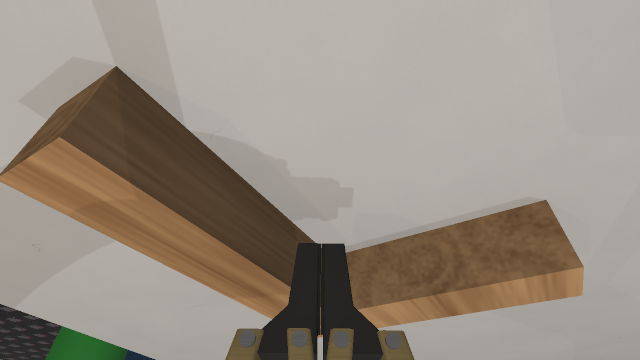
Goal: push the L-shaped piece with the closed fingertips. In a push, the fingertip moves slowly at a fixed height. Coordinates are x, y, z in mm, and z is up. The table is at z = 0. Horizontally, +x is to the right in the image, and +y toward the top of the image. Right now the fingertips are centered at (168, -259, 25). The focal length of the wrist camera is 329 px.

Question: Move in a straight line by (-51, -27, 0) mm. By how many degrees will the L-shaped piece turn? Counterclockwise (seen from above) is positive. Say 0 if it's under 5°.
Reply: 14

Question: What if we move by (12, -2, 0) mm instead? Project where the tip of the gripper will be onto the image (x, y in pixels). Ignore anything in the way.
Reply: (351, 260)

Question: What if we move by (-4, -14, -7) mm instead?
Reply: (311, 257)

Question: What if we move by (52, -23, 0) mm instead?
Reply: (439, 283)

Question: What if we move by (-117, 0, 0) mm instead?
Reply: (20, 254)

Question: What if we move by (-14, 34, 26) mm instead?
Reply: (266, 286)

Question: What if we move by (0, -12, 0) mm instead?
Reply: (321, 271)
